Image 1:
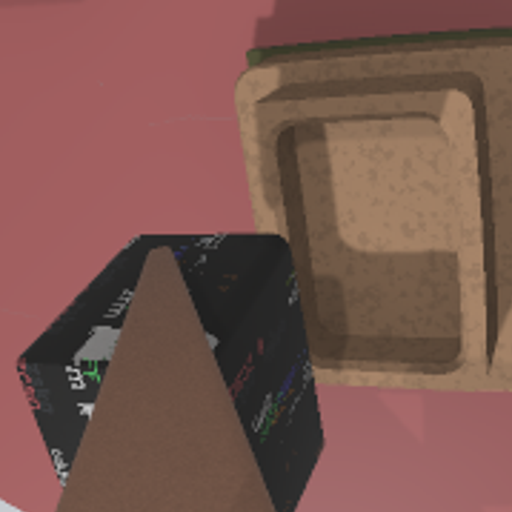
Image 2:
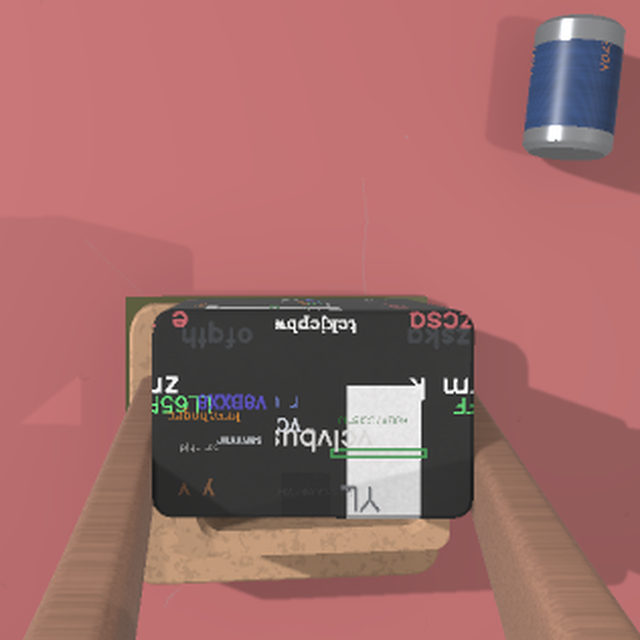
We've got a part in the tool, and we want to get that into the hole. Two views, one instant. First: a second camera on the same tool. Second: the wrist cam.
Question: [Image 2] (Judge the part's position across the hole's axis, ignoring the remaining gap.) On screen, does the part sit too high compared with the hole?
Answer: Yes
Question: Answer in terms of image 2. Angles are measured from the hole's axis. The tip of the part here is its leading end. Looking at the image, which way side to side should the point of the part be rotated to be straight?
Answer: Left
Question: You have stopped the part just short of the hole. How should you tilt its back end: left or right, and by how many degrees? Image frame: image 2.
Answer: Right, 7°
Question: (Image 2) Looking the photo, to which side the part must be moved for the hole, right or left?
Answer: Right
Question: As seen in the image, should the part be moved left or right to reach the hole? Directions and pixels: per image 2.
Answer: Right
